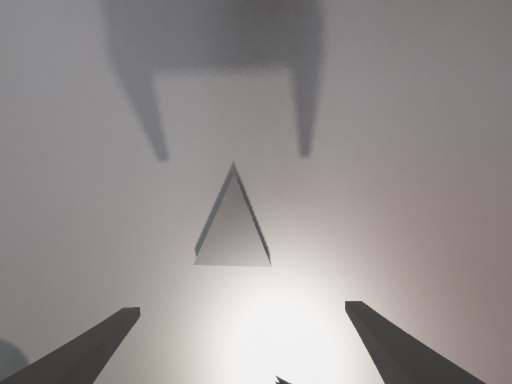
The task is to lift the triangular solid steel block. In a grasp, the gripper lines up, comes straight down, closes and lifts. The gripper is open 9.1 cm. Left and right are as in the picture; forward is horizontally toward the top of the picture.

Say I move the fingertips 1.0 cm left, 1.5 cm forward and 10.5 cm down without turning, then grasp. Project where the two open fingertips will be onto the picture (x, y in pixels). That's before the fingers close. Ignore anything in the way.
(173, 235) and (296, 231)

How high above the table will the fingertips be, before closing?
0.8 cm

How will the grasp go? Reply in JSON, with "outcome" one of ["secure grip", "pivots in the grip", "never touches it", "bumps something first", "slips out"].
{"outcome": "secure grip"}
